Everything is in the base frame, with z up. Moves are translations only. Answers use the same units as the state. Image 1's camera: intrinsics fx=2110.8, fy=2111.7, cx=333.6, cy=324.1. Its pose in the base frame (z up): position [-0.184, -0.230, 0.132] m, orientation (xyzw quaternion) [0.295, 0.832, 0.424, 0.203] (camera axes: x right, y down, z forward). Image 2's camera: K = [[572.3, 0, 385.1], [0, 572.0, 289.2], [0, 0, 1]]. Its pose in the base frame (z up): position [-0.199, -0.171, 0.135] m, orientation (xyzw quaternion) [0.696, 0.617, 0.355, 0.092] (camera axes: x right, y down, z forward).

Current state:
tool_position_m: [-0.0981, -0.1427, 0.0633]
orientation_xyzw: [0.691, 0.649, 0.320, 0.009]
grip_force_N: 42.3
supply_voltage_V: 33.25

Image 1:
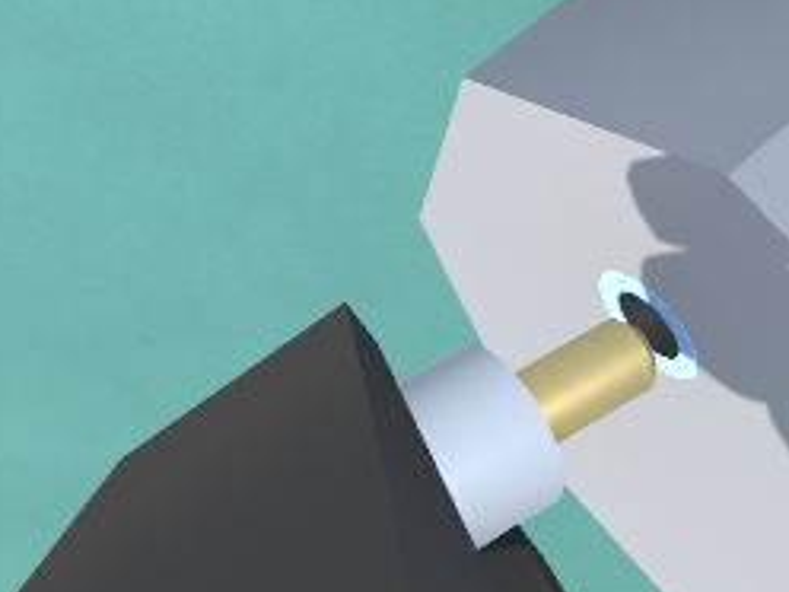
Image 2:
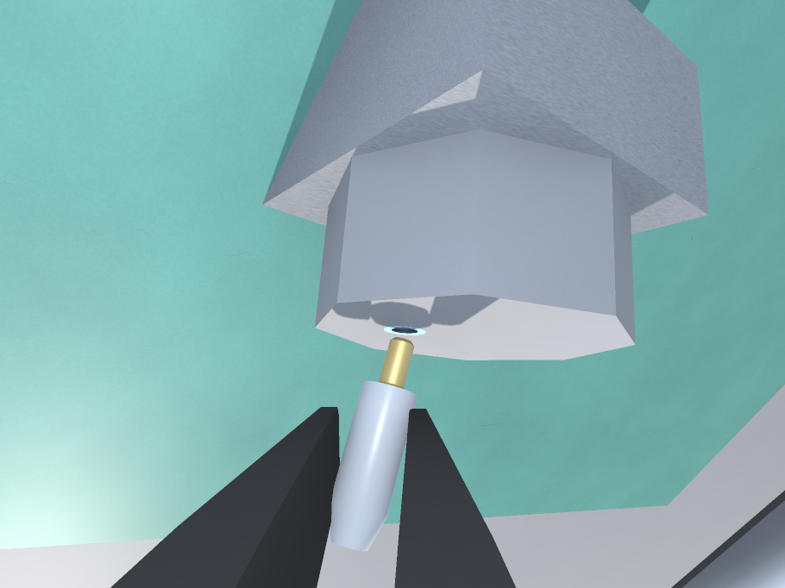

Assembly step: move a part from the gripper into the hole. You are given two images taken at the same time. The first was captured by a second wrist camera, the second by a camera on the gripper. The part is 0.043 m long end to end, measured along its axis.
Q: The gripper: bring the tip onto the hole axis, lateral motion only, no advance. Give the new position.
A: [-0.0961, -0.1419, 0.0620]
